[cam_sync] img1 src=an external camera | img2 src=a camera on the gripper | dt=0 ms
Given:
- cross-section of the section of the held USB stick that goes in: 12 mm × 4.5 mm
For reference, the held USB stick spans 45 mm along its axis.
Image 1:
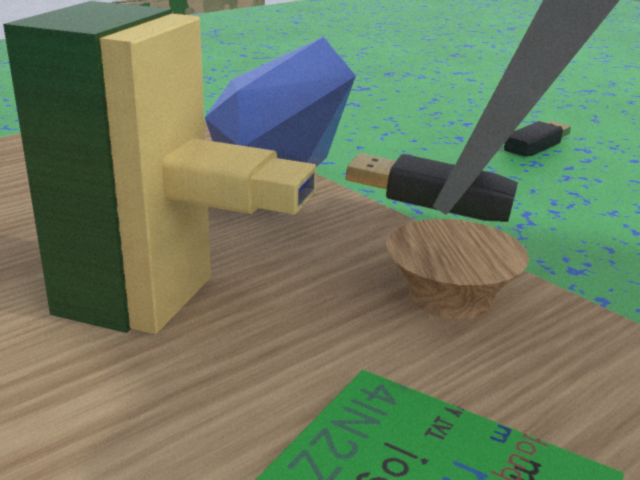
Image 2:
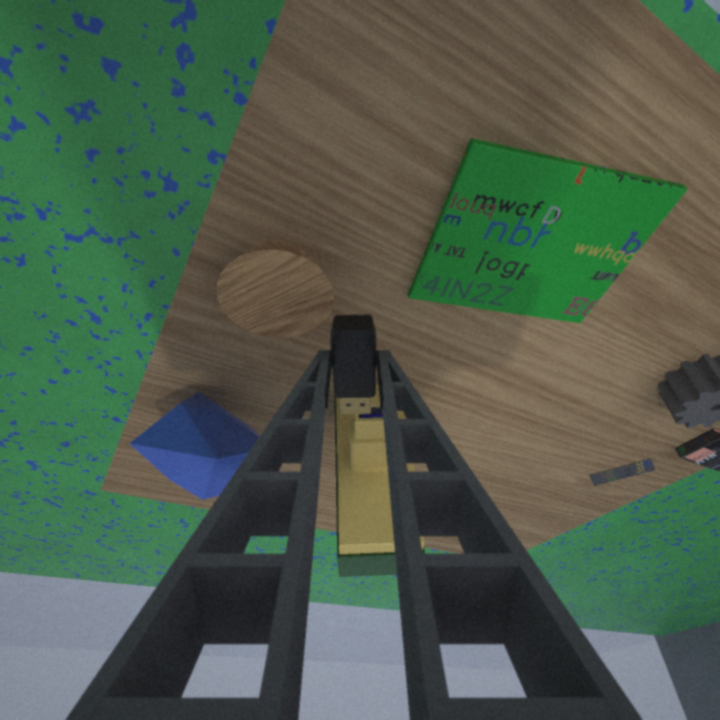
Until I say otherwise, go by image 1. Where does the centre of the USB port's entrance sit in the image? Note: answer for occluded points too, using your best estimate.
(306, 189)

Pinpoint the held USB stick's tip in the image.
(351, 166)

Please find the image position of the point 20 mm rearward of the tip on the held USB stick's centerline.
(421, 181)

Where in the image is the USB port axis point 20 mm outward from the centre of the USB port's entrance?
(375, 200)

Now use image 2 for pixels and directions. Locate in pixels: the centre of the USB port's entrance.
(373, 412)

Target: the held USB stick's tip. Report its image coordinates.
(355, 409)

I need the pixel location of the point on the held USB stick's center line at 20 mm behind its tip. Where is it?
(354, 374)

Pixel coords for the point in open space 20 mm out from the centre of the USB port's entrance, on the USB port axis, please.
(375, 382)

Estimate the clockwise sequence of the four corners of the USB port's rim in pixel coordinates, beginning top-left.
(358, 408), (388, 407), (389, 417), (359, 418)

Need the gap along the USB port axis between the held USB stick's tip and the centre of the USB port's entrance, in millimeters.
10.6

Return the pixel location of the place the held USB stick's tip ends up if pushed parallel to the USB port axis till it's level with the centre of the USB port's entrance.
(355, 424)

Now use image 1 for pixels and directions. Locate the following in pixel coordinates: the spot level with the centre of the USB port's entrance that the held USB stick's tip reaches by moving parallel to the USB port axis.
(316, 160)

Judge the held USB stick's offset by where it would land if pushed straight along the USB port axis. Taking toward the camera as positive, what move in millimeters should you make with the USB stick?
4.9 mm

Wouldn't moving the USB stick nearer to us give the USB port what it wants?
Yes

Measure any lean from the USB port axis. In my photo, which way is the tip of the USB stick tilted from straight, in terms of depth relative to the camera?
Toward the camera

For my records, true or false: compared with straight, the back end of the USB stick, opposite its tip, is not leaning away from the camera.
False

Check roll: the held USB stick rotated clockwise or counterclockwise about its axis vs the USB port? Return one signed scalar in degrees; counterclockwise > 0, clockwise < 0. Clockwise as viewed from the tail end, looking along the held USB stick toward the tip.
-2
